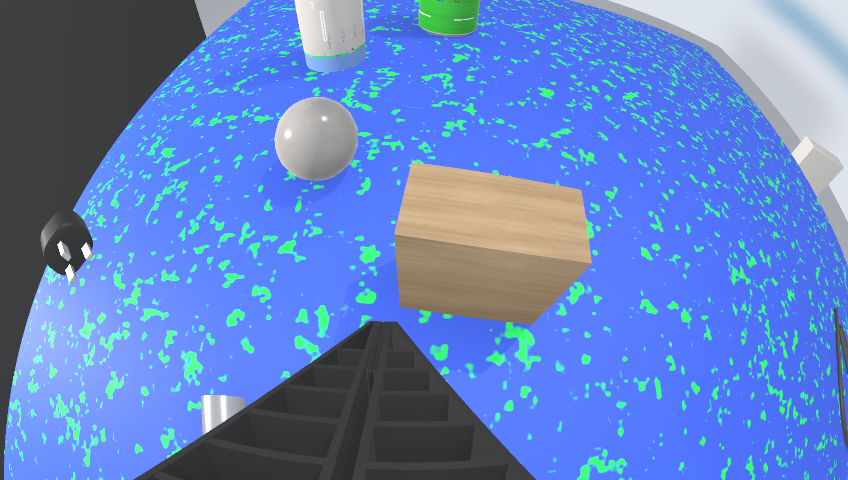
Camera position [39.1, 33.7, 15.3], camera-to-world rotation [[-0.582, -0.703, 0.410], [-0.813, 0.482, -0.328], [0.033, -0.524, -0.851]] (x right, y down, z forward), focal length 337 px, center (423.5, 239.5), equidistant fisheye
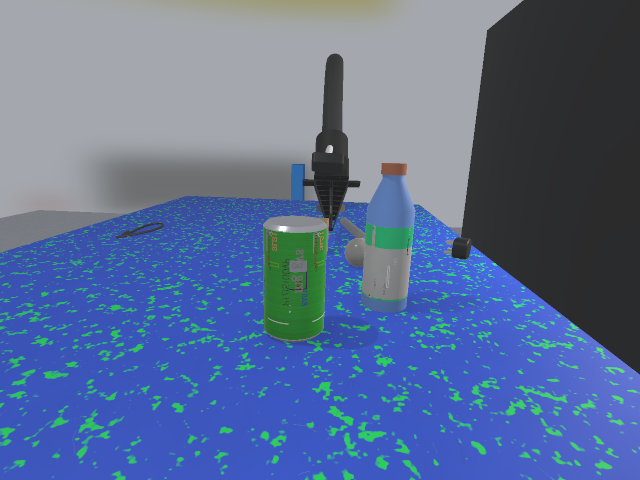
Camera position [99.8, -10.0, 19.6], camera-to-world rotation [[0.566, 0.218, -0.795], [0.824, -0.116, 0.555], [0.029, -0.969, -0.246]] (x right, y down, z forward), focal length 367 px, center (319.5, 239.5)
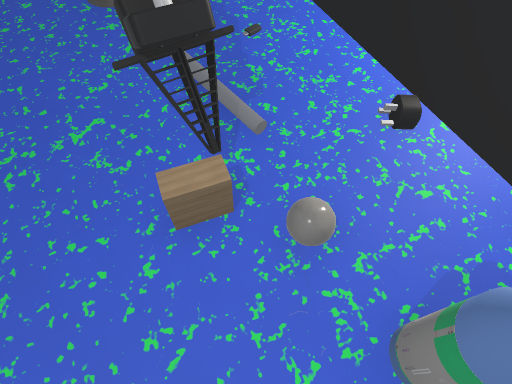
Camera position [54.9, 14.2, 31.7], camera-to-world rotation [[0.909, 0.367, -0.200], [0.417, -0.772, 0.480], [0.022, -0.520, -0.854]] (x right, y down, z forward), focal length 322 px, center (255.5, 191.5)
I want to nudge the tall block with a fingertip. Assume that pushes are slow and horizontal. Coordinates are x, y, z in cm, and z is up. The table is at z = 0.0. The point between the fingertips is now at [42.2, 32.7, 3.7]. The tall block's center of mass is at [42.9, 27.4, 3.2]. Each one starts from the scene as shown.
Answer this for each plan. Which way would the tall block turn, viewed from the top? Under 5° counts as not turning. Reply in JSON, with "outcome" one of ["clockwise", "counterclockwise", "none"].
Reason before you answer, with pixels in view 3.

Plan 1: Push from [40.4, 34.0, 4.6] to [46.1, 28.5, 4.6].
Center of mass: [197, 193]
Path: [206, 133] to [229, 190]
Looking along the push, its line passes 2.9 cm left of the center of mass.
Pushing on the left turns it clockwise.
Answer: {"outcome": "clockwise"}

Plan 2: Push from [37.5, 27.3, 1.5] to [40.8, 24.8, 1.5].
Center of mass: [197, 193]
Path: [156, 185] to [169, 214]
Looking along the push, its line passes 3.4 cm right of the center of mass.
Pushing on the right turns it counterclockwise.
Answer: {"outcome": "counterclockwise"}
